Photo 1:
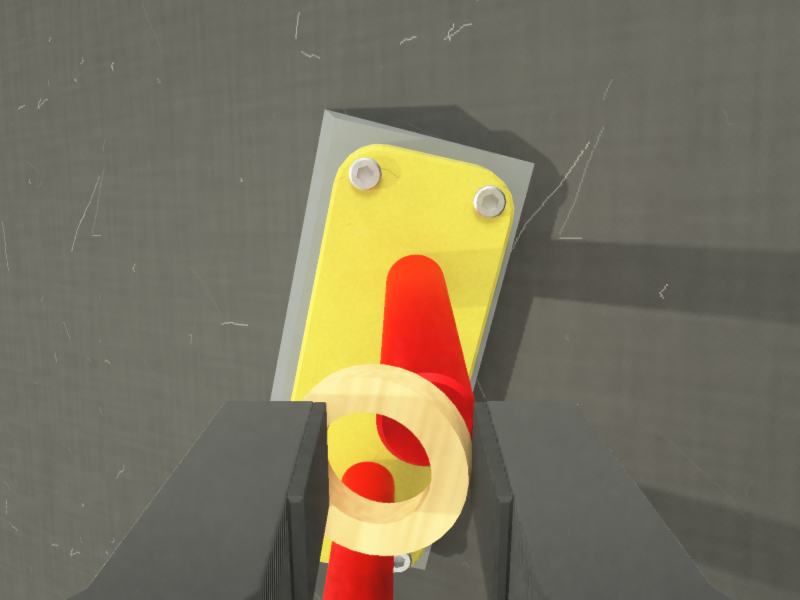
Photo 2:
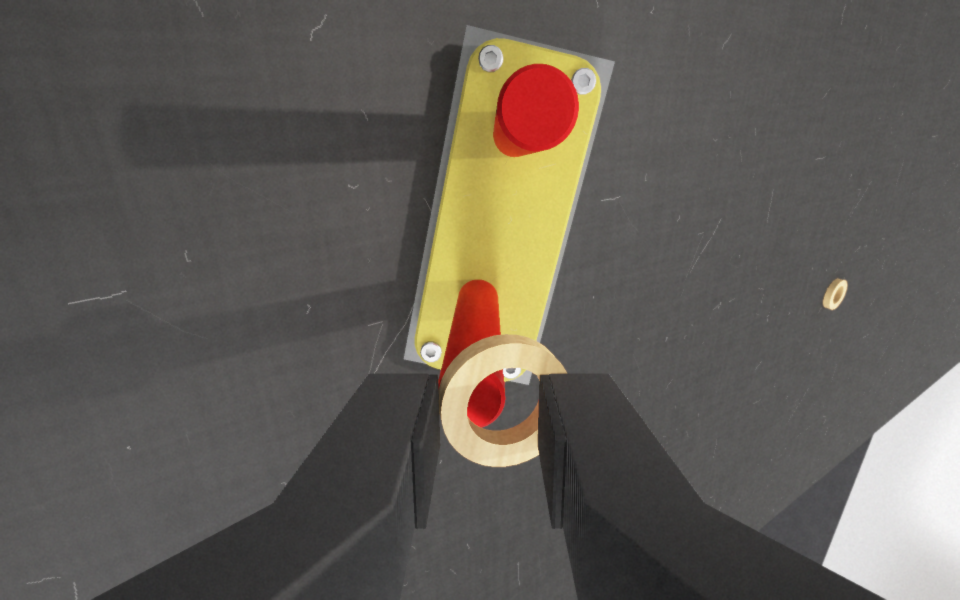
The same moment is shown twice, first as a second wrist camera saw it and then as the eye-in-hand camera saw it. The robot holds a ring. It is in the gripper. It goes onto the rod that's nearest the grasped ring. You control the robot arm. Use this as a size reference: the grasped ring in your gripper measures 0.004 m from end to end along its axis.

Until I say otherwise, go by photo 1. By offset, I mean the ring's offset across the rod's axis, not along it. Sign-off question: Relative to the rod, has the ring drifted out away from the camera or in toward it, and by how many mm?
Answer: Out away from the camera, 2 mm
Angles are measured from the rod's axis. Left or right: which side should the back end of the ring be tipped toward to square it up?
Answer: Right
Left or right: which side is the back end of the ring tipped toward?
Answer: Left
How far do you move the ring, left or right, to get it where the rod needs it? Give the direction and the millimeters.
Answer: 5 mm right
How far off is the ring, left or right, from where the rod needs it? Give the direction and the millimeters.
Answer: 5 mm left
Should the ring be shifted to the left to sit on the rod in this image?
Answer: No
